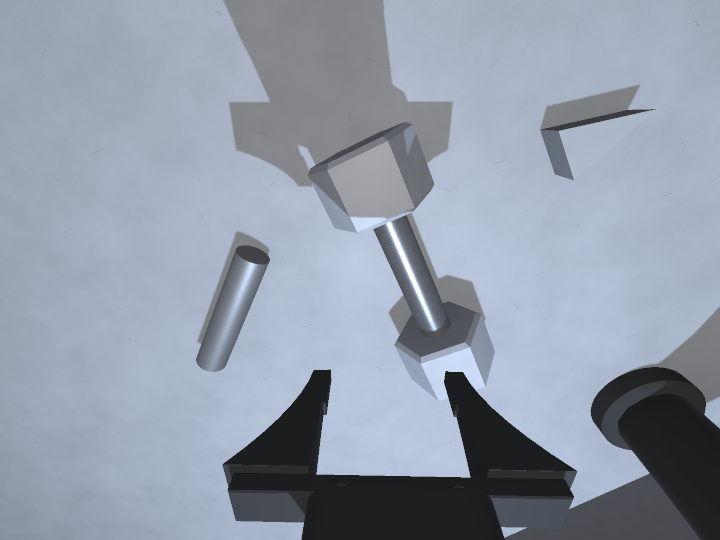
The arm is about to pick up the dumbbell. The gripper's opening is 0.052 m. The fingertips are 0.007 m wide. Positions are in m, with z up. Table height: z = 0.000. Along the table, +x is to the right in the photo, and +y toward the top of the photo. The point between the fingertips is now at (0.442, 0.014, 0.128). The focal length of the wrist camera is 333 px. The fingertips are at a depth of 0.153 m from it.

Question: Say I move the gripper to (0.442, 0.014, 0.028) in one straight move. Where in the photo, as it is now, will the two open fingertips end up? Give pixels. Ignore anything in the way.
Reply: (344, 279) and (415, 279)

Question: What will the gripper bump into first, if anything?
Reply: The dumbbell
